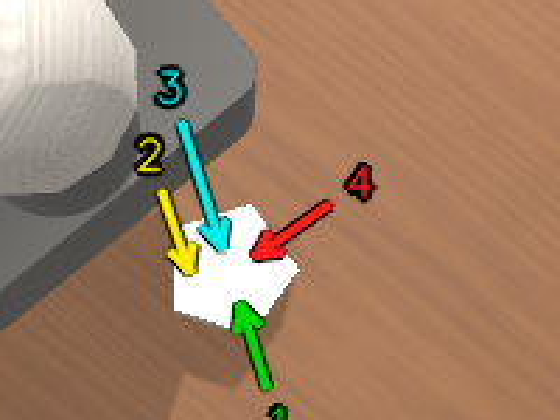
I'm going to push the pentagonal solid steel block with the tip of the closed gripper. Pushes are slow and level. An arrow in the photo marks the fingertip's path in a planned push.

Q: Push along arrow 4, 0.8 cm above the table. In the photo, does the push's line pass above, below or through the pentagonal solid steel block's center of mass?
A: Through it

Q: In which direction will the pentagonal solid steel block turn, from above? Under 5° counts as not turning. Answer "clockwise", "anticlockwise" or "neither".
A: neither
